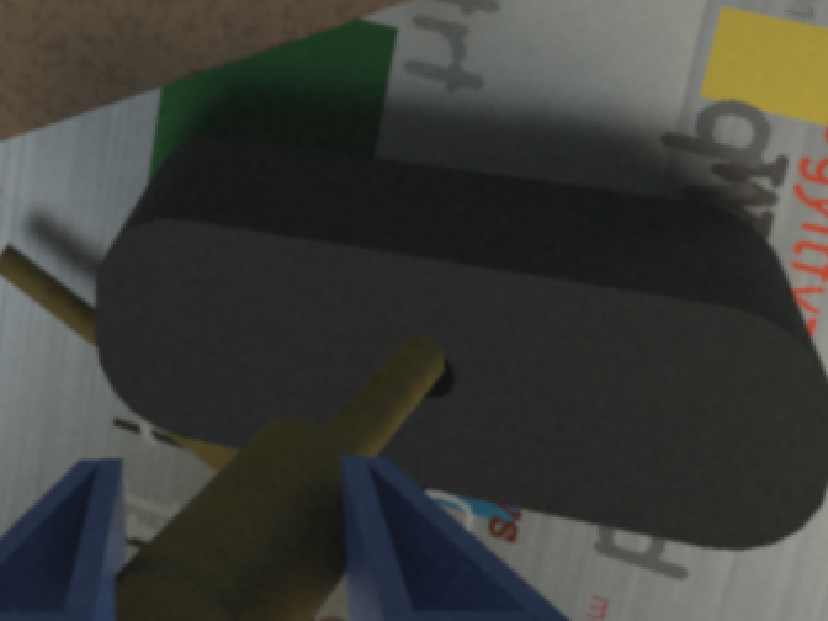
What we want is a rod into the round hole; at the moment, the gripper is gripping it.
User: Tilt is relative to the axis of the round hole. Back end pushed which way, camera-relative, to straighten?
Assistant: Away from the camera.
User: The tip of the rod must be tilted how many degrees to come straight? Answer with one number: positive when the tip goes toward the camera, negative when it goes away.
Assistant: +6°
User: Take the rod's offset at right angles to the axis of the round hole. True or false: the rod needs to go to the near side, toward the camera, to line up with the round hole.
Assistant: False
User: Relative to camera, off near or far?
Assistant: Near
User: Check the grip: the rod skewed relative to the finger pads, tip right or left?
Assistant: right
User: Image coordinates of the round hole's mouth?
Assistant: (429, 375)
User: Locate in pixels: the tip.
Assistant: (422, 357)
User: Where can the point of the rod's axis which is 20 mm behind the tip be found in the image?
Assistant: (334, 459)
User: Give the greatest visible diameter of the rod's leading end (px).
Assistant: 50 px
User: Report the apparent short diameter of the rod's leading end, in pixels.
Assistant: 38 px
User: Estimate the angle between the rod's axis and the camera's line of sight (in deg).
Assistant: 33°
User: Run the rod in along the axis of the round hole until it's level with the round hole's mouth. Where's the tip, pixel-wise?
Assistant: (437, 222)
